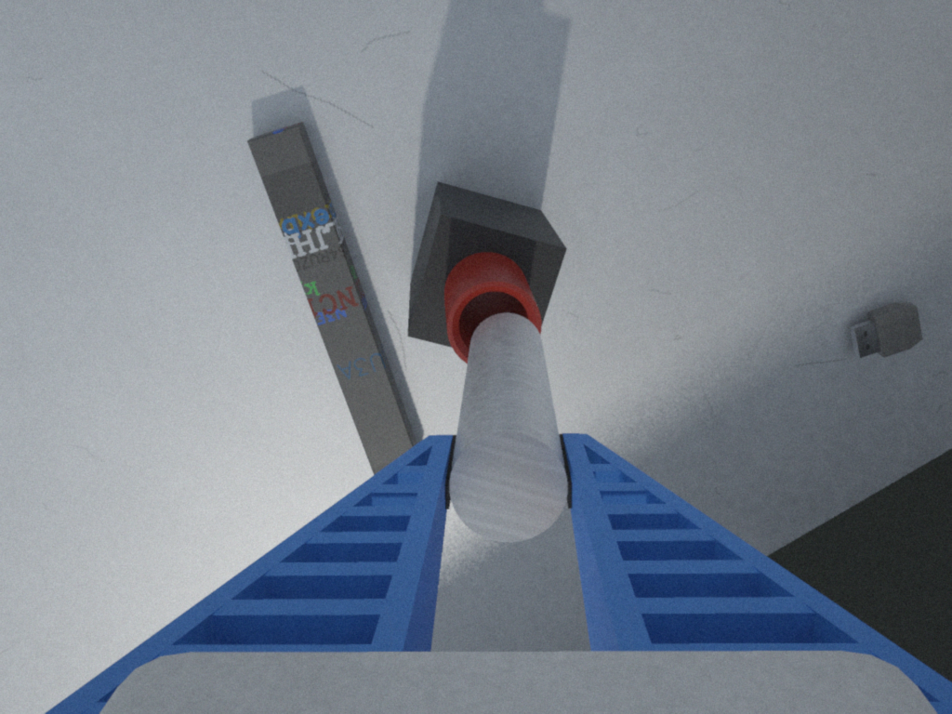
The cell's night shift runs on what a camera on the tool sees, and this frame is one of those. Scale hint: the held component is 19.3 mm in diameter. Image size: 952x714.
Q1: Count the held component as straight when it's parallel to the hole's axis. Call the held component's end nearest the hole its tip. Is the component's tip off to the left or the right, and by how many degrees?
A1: The right, 3°
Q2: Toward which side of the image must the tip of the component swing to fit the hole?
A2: Left
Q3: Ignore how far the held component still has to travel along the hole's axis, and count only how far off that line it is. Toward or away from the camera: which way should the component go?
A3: Away from the camera
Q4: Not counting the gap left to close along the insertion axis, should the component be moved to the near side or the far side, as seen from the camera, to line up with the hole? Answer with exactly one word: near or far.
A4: far
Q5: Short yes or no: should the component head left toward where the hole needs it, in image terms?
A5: Yes
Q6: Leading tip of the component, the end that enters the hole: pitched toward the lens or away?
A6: Away
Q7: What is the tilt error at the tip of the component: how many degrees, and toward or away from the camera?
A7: 7° away from the camera
